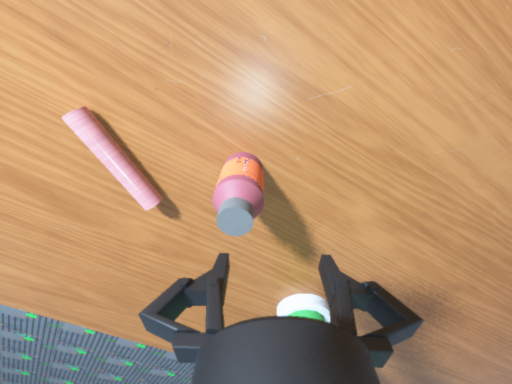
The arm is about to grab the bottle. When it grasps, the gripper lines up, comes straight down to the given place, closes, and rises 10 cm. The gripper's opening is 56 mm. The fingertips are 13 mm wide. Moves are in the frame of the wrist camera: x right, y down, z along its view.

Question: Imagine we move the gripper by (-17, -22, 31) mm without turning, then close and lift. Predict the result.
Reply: It's held firmly, and lifts cleanly.

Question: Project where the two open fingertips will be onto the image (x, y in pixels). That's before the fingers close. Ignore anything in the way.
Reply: (212, 218) and (285, 220)

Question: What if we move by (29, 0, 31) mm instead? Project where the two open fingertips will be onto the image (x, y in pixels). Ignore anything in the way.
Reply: (272, 247) and (345, 248)

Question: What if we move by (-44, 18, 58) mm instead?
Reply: (188, 259) and (250, 261)
